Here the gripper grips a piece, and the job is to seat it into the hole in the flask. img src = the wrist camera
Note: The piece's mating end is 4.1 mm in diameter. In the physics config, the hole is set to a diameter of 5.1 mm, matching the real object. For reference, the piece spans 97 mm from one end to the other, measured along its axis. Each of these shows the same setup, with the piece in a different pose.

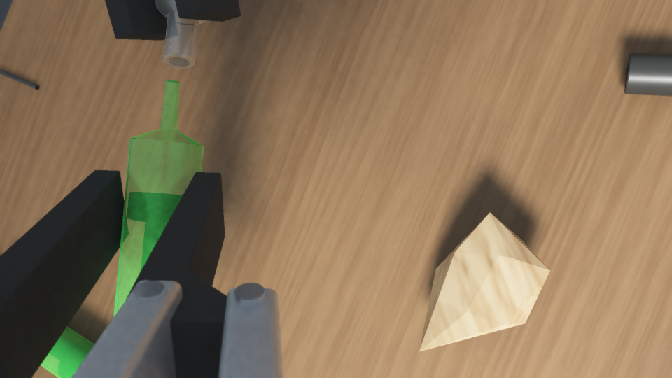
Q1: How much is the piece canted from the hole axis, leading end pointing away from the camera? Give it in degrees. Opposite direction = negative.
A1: -18

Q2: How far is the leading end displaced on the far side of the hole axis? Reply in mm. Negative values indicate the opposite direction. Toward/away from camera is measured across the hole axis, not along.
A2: -3.4

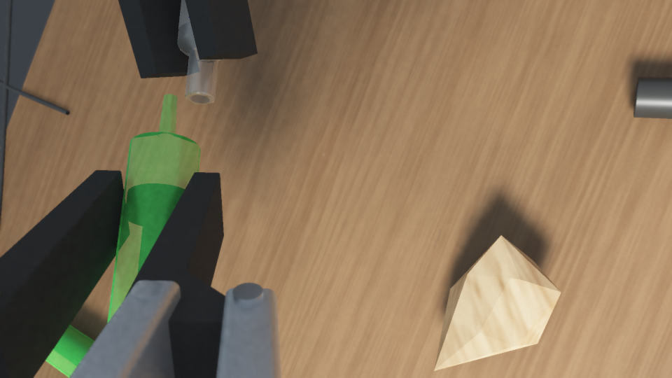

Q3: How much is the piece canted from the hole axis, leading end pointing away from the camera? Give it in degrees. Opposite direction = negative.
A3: 5

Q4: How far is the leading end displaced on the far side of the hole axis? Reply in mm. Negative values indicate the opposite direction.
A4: 0.0
